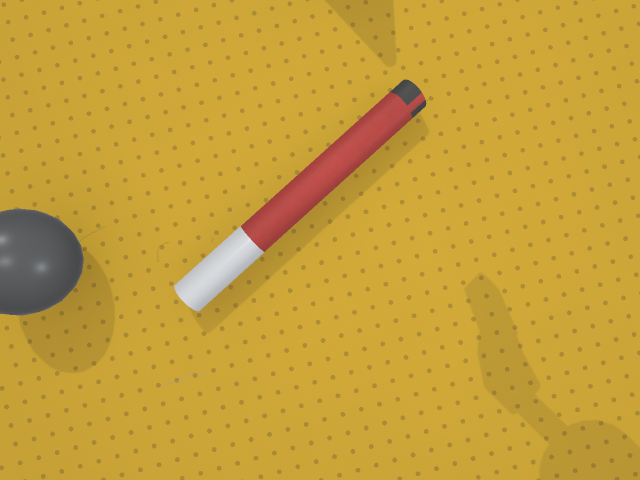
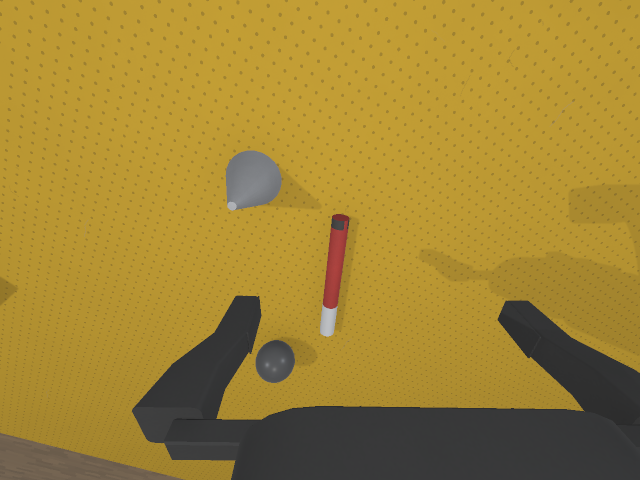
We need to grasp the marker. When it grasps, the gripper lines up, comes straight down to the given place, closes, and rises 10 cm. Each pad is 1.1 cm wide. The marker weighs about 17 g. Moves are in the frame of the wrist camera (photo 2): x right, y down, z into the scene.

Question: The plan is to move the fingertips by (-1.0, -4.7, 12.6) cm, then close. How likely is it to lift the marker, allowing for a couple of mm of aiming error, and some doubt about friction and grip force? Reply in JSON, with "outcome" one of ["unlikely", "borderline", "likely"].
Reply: {"outcome": "borderline"}

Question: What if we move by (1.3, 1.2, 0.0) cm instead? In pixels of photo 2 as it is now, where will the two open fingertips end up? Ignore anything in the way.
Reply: (290, 334) and (531, 337)

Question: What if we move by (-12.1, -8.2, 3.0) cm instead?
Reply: (45, 138) and (237, 142)
